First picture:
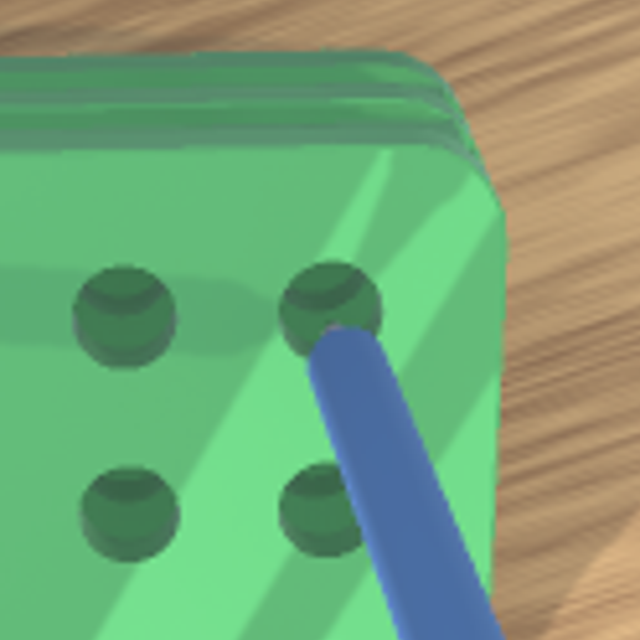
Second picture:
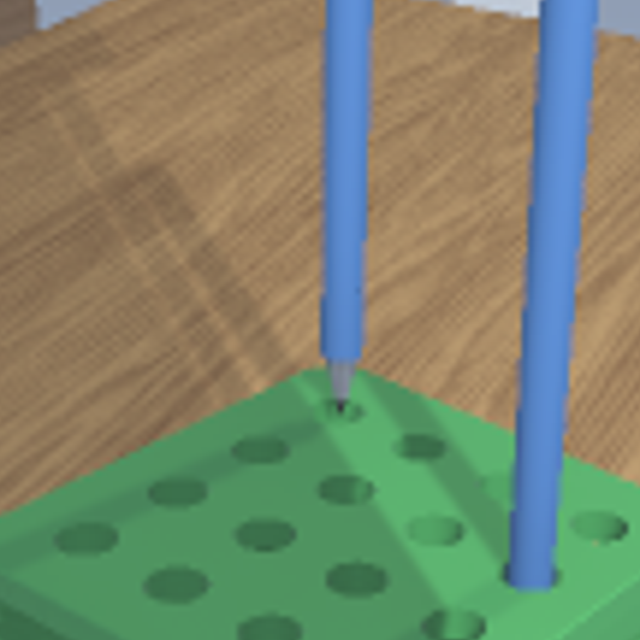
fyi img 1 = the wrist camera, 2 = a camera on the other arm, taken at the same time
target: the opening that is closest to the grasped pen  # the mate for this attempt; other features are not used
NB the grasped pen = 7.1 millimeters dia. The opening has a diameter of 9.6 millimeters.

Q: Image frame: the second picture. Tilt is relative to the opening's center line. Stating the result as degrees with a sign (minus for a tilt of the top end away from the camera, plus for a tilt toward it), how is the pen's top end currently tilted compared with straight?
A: -2°

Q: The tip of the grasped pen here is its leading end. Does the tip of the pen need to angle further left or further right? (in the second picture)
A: Further right

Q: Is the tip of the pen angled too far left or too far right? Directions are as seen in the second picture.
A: Too far left

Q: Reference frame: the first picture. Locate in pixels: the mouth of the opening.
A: x=330, y=313

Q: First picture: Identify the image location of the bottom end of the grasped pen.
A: x=331, y=325

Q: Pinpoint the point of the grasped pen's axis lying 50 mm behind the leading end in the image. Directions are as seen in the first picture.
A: x=412, y=536

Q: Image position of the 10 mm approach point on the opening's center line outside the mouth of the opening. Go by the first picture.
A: x=339, y=350

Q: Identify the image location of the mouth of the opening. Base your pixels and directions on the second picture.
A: x=336, y=411

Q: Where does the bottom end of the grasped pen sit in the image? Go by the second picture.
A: x=340, y=412

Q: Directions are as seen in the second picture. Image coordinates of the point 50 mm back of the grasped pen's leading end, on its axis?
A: x=346, y=125

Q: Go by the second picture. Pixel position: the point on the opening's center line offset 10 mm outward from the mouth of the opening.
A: x=335, y=360

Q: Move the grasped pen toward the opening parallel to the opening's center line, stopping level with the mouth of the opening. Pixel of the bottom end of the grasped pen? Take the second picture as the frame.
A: x=340, y=413

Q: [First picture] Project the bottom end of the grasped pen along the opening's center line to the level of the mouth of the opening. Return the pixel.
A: x=331, y=324
